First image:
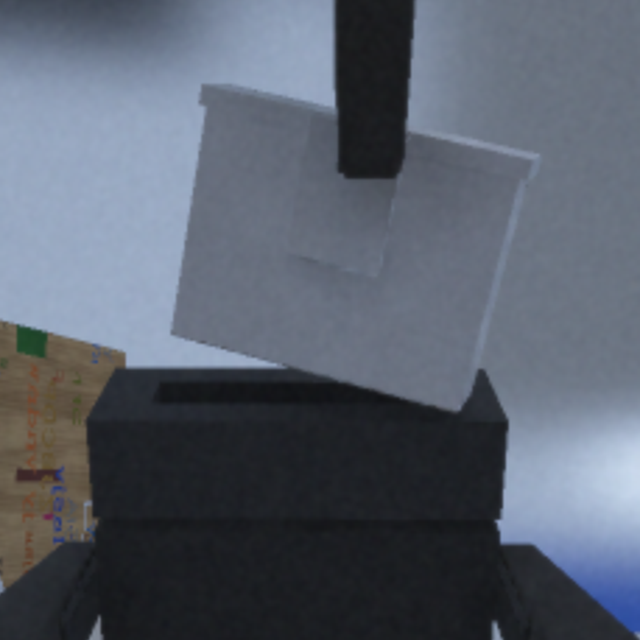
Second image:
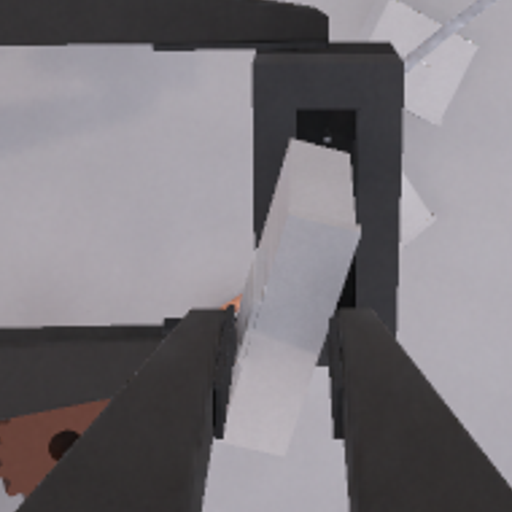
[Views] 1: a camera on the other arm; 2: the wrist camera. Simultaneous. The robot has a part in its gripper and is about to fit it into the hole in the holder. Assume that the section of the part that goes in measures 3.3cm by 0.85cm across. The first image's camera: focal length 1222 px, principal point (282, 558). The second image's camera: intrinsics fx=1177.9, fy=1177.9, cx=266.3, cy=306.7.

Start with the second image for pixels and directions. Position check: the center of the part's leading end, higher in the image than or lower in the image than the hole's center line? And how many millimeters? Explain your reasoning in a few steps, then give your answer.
Leading end at (288, 247), hole at (326, 221)
Gap along the axis ≈ 4.7 mm
Pushed straight in, it lands at (288, 239)
Its miss has a component of 17.7 px toward the bottom of the picture
Scale that way ≈ 6.52 px/mm
Offset = 17.7 / 6.52 = 2.7 mm
=> Lower, 2.7 mm
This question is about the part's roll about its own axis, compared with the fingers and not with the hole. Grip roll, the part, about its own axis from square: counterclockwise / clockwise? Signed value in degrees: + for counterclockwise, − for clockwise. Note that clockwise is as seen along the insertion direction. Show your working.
Across its leading end, its midline runs from (260, 240) to (316, 254)
Square in the fingers, that would run from (259, 247) to (317, 247)
So it's rolled about 16° clockwise
=> -16
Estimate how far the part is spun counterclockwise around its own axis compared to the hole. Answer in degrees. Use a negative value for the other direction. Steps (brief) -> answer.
Across its leading end, its midline runs from (260, 240) to (316, 254)
Matched to the hole, that would run from (259, 247) to (317, 247)
So it's rolled about 16° clockwise
=> -16
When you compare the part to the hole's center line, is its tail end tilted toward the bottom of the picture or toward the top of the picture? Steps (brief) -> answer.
Leading end at (288, 247)
20 mm back along its center line: (286, 317)
If it were straight, that would be at (287, 289)
The difference has a component of 28.4 px toward the bottom of the picture
At about 7.31 px/mm, that's 28.4 / 7.31 = 3.9 mm
Its tail end leans asin(3.9 / 20) = 11° that way, so its leading end points toward the top of the picture
=> Down
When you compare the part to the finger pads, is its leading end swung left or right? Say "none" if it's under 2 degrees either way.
none
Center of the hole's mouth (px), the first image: (297, 392)
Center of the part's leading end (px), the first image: (320, 365)
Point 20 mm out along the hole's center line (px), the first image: (297, 217)
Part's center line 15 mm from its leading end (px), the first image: (349, 230)
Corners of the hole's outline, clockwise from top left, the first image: (159, 381), (437, 382), (444, 404), (150, 403)
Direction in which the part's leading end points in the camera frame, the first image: [-0.19, 0.89, 0.41]
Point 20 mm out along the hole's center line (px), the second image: (330, 259)
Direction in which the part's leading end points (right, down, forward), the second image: [0.03, -0.50, 0.87]
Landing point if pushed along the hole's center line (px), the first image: (320, 406)
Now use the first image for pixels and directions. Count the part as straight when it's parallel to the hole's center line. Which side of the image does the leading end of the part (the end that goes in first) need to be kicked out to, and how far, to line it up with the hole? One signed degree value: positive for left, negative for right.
-11°
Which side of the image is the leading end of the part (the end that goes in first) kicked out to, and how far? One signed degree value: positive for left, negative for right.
11°
